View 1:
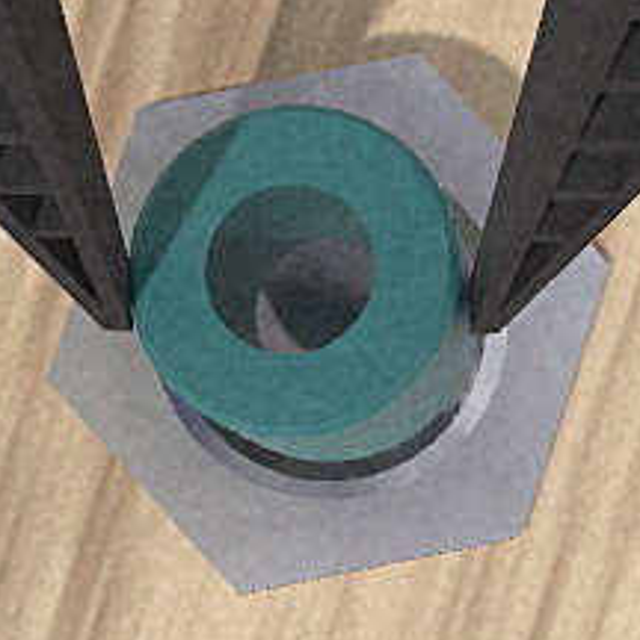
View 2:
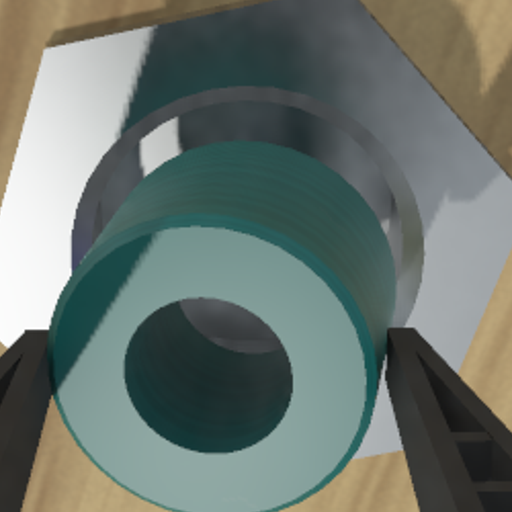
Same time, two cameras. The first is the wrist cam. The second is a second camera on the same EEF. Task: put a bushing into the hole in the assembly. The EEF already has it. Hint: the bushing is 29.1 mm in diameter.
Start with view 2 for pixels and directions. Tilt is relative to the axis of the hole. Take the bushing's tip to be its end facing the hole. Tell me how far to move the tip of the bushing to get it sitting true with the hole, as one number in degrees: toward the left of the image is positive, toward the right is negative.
10°
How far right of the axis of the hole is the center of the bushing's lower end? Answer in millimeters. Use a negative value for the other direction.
0
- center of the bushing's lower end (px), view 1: (330, 313)
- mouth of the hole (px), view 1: (329, 322)
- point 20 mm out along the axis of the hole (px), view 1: (332, 288)
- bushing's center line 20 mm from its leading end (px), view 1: (293, 273)
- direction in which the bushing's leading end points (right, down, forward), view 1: [0.14, 0.04, 0.99]
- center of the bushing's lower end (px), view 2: (248, 284)
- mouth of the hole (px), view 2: (247, 259)
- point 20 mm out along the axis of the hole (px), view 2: (250, 342)
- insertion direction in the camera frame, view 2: [-0.01, -0.46, 0.89]
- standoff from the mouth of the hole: 6 mm
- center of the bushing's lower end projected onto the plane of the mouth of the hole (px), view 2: (247, 260)
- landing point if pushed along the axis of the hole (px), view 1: (329, 323)
